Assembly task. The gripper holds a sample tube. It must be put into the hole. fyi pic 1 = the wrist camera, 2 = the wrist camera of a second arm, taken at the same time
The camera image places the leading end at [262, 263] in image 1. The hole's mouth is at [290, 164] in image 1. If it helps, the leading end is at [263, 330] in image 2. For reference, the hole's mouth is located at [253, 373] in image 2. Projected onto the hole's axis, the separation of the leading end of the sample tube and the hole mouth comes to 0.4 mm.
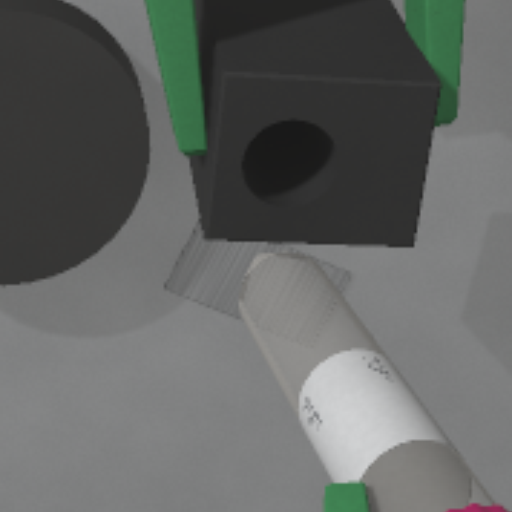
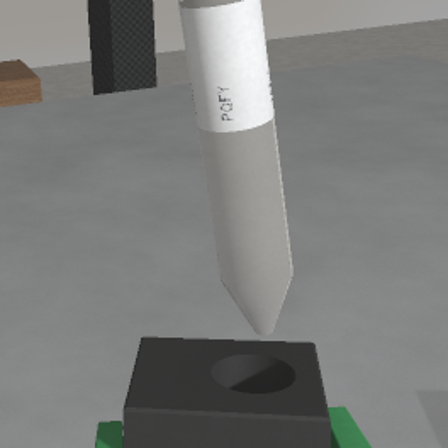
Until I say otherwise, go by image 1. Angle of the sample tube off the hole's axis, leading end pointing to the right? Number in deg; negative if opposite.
-9
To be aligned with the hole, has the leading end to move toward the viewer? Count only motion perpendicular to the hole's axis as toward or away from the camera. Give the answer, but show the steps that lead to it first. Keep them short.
Image 1: leading end at [262, 263], hole at [290, 164]
Image 2: leading end at [263, 330], hole at [253, 373]
Let g be the gap along the axis, d the offset away from image 1's camera, and s the offset to the right in image 1
s ≈ -7.6 mm
In image 1 it looks 12.3 mm out along the axis: 0.47 g + 0.88 d + 0.04 s = 12.3
In image 2 it looks 7.6 mm out along the axis: 0.89 g + 0.42 d - 0.17 s = 7.6
Solving: g = 0.4 mm, d = 14.1 mm
Answer: Yes
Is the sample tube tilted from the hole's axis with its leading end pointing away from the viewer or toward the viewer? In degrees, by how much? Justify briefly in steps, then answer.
If it were straight, the sample tube would be seen about 32° from end-on
It's seen about 27° from end-on
Its back end leans 32 - 27 = 5° toward the viewer, so its leading end points away from the viewer
Answer: Away, 5°
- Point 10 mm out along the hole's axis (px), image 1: [301, 197]
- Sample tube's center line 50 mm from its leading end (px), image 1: [375, 438]
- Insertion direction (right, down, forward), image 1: [-0.12, -0.35, 0.93]
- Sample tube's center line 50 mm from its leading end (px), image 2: [228, 68]
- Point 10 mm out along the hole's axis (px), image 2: [252, 316]
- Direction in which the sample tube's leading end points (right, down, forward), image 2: [0.19, 0.94, 0.30]
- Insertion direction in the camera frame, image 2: [0.05, 0.98, 0.19]
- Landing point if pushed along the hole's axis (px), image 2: [263, 332]
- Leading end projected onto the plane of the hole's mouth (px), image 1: [262, 261]
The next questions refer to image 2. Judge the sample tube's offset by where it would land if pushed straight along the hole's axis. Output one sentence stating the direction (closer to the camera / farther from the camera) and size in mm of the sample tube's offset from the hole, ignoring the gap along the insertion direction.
The sample tube is 15.8 mm farther from the camera.
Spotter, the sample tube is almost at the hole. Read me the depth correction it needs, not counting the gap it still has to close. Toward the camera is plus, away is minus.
+15.8 mm
